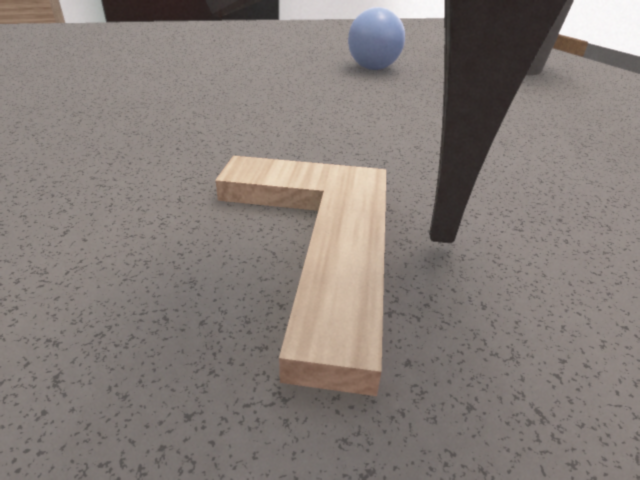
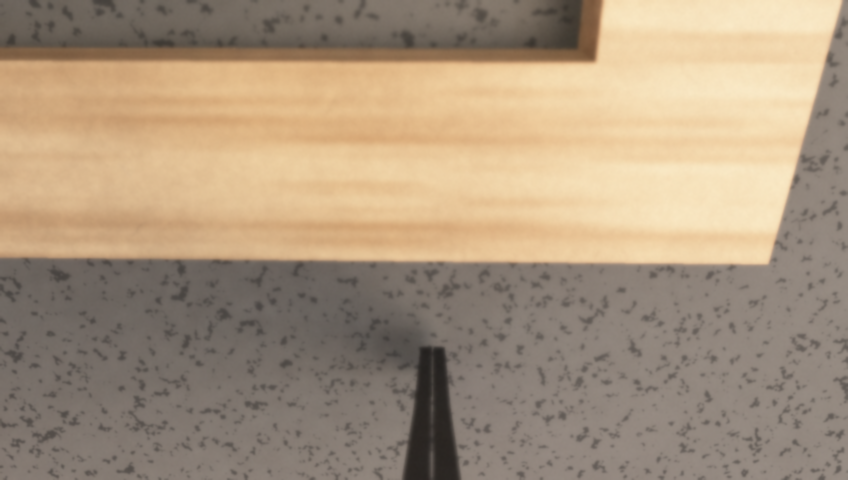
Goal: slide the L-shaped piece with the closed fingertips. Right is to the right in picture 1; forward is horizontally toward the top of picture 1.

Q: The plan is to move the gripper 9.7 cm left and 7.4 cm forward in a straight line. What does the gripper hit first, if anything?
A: The L-shaped piece
